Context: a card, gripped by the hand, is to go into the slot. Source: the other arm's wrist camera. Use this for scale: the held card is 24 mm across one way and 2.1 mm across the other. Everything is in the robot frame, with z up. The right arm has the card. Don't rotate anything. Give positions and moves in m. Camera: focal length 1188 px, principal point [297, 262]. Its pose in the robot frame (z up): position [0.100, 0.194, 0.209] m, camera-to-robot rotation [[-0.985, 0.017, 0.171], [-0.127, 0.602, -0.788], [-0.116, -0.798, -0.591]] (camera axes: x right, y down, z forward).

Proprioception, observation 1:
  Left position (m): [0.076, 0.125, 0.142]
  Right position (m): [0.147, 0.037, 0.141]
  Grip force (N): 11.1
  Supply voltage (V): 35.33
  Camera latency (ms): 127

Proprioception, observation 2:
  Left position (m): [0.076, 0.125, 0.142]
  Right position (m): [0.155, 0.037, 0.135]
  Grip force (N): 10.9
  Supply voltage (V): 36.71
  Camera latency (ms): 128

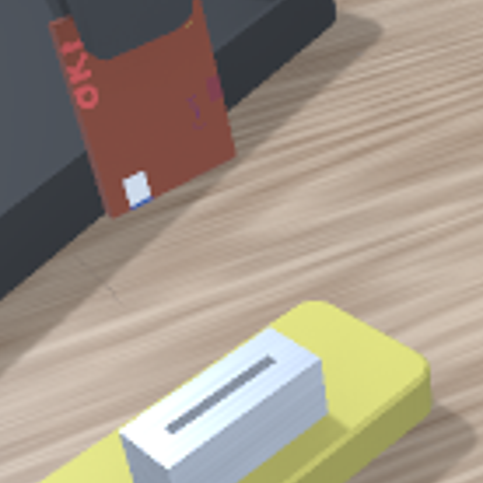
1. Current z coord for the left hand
0.142 m
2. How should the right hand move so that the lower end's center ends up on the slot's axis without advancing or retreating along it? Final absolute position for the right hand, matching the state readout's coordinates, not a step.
[0.153, 0.040, 0.135]
